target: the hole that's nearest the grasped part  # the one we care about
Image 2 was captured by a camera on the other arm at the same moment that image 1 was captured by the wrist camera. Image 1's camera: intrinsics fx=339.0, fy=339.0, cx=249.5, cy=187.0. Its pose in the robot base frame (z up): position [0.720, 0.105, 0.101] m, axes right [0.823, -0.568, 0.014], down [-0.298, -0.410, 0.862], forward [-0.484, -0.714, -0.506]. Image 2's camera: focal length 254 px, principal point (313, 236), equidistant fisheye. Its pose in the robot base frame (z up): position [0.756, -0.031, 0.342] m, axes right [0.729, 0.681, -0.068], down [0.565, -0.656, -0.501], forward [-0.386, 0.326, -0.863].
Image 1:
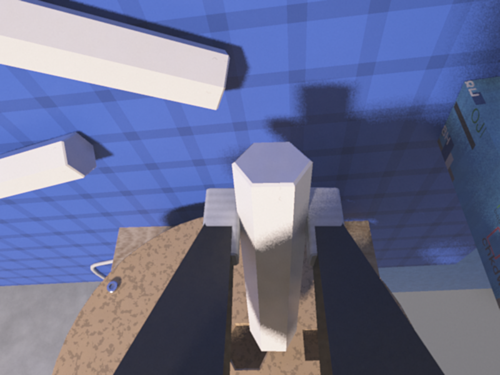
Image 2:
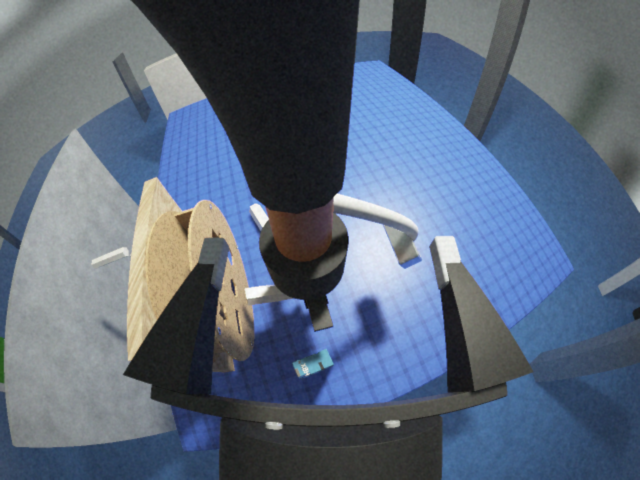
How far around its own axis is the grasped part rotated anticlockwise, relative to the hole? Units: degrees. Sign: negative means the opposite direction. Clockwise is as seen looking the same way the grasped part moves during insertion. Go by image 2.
-2
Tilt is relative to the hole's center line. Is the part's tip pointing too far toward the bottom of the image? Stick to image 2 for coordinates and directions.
No
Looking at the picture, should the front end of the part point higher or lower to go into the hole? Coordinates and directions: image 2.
lower
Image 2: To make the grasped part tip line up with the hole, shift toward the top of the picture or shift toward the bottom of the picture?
up
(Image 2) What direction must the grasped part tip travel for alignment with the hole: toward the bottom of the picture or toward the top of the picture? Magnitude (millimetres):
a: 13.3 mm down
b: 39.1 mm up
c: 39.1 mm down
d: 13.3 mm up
d
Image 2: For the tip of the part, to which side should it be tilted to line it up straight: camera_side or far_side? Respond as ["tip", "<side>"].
["tip", "far_side"]
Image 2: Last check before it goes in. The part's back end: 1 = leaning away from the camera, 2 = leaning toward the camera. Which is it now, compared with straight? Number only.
1
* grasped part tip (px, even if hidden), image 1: (273, 330)
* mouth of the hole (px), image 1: (247, 345)
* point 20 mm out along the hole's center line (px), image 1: (245, 341)
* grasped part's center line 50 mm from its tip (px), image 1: (272, 267)
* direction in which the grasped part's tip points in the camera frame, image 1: [0.05, 0.74, 0.68]
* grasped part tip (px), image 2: (246, 297)
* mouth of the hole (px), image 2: (234, 287)
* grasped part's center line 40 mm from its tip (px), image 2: (280, 292)
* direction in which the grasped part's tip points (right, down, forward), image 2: [-0.94, 0.10, -0.32]
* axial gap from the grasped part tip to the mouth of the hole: 10.9 mm
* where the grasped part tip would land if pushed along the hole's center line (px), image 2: (236, 299)
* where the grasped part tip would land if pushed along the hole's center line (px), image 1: (272, 334)
